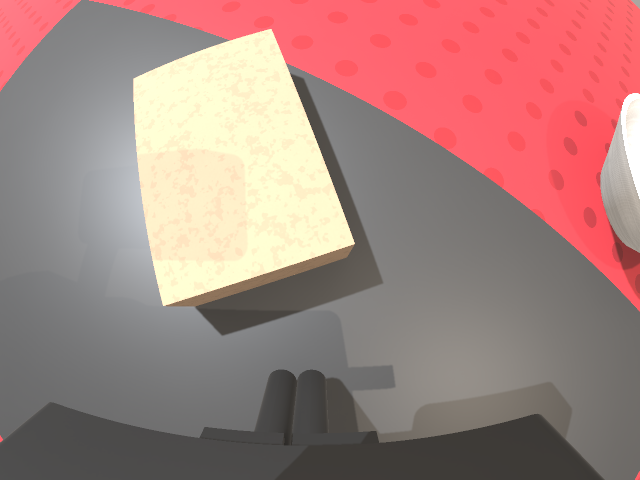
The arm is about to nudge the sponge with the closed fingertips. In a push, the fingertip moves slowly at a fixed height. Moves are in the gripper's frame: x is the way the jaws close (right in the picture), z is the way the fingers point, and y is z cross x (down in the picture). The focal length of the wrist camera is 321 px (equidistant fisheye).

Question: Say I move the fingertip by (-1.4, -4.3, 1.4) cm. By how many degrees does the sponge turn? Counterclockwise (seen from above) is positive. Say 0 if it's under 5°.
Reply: 0

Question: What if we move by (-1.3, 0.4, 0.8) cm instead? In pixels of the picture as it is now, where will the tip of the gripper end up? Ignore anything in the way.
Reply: (264, 385)

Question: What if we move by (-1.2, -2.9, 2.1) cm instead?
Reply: (266, 290)
